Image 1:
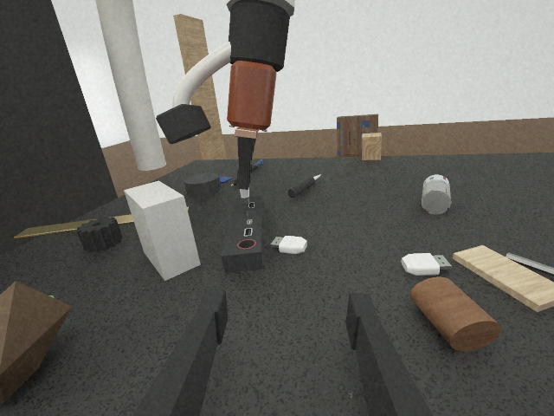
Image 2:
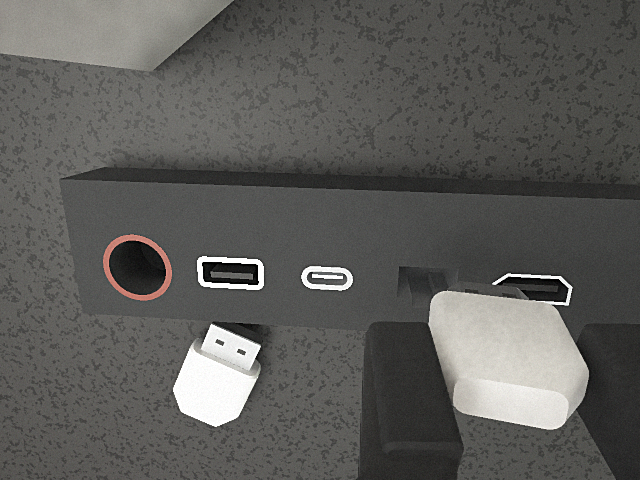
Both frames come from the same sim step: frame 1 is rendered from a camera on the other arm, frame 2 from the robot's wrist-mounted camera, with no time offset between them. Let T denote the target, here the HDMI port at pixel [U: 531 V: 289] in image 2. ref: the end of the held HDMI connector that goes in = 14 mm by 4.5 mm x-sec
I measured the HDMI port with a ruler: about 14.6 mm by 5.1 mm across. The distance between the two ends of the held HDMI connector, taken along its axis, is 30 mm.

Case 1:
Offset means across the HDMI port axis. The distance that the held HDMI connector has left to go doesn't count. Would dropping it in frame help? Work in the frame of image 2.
Yes

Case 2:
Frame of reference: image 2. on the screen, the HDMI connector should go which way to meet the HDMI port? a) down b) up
a

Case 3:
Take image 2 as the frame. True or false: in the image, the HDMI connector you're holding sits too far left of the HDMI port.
True

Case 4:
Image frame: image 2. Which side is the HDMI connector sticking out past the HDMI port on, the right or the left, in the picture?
left

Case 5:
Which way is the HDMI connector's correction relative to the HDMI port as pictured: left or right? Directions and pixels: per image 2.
Right

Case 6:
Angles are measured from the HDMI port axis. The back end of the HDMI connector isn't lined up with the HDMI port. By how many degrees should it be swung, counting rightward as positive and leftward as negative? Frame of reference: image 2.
+10°

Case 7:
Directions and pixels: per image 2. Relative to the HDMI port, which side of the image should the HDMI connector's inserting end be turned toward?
Left

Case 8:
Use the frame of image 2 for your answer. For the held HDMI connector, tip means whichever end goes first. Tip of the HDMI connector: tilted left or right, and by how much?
Right by 10°
